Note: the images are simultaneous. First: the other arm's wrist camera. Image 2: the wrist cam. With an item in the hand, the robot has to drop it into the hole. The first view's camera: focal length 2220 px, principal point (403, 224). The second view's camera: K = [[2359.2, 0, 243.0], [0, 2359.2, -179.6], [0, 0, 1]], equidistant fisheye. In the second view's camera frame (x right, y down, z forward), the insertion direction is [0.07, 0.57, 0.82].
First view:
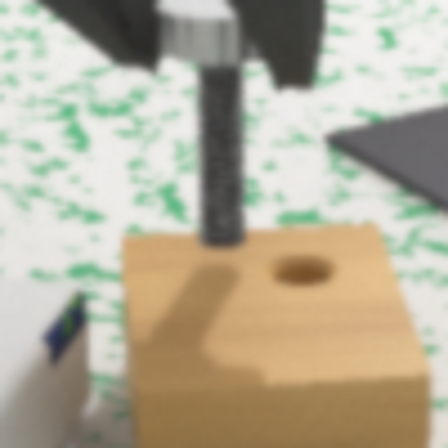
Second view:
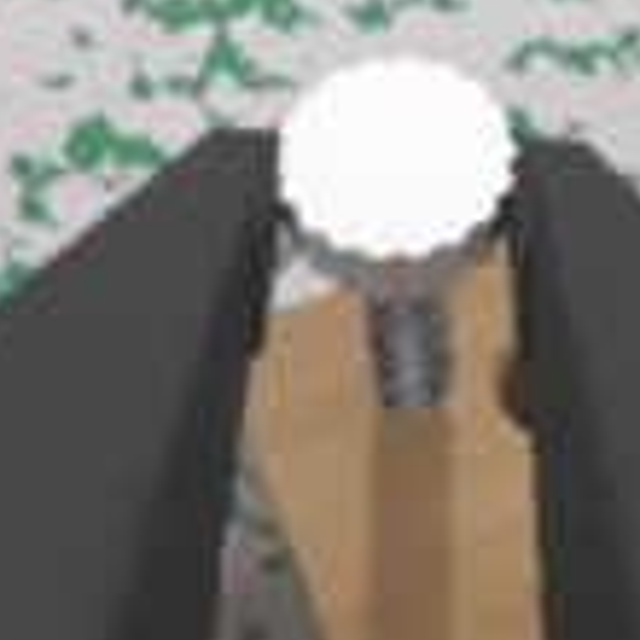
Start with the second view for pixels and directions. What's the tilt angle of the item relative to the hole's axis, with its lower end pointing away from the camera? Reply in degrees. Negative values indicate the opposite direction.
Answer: -7
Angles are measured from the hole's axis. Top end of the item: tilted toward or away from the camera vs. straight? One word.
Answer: away
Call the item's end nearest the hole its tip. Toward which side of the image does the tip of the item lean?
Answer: Right
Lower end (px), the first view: (222, 243)
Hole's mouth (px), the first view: (301, 270)
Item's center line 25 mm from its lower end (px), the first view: (220, 34)
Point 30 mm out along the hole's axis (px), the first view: (301, 27)
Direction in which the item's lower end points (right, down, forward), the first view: [-0.01, 0.95, 0.30]
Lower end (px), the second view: (412, 379)
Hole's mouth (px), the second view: (545, 387)
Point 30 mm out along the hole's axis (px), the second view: (565, 206)
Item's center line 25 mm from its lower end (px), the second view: (397, 186)
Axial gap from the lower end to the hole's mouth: 0.26 cm
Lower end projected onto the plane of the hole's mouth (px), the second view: (412, 392)
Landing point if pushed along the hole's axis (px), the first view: (222, 263)
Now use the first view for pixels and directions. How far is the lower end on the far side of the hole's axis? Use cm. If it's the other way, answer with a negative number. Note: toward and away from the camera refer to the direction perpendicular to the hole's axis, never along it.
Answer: 0.20
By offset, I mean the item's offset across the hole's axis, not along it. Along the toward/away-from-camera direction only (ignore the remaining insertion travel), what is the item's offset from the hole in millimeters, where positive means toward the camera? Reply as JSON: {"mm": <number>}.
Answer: {"mm": -2.0}
